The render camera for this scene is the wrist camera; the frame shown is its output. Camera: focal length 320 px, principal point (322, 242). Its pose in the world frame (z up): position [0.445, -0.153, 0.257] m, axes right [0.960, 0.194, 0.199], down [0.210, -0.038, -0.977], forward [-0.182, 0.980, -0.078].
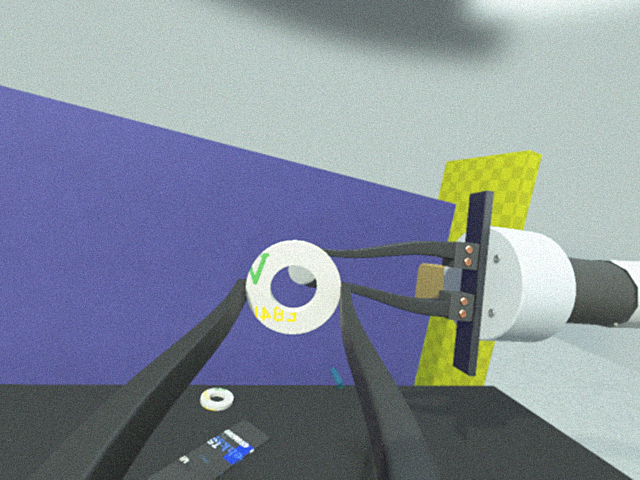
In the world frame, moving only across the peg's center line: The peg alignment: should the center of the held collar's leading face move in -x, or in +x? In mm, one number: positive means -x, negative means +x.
-1
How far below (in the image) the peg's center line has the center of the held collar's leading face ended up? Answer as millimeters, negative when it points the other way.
5
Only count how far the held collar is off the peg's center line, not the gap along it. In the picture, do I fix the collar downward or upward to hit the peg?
Fix it upward in the picture.
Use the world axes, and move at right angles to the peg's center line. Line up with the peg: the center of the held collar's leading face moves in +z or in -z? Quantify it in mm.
6 mm +z
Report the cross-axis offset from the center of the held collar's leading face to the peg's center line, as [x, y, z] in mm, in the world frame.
[0.9, 0.7, 5.6]
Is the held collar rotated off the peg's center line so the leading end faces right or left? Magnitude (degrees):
6.3° left
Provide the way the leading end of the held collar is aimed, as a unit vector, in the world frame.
[-0.30, 0.95, 0.03]
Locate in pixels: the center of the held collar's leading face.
(294, 285)
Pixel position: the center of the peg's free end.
(302, 269)
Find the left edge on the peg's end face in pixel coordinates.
(288, 269)
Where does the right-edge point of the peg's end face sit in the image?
(317, 269)
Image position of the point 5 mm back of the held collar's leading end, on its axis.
(294, 288)
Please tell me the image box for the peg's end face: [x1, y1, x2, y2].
[288, 255, 317, 284]
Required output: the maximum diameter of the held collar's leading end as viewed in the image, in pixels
91
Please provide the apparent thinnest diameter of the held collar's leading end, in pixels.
88
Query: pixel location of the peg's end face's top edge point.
(303, 255)
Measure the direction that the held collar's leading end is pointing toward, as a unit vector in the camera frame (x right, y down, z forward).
[-0.09, -0.12, 0.99]
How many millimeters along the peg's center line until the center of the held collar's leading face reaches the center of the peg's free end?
Can't tell exactly from nearly end-on: about 12 to 29 mm. A look from the side would help.
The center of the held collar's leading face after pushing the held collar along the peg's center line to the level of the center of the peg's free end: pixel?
(298, 280)
